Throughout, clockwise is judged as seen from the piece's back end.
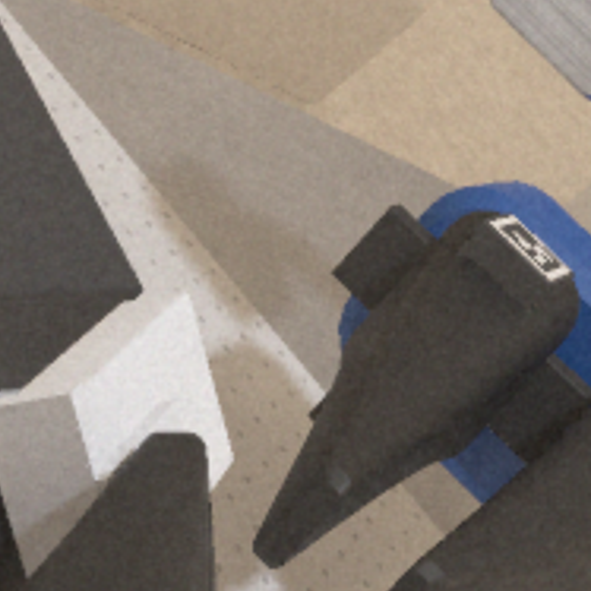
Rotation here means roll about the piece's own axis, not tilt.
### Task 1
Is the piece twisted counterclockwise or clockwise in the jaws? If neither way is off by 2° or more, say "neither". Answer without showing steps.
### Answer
Counterclockwise
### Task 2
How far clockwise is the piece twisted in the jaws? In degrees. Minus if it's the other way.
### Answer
-11
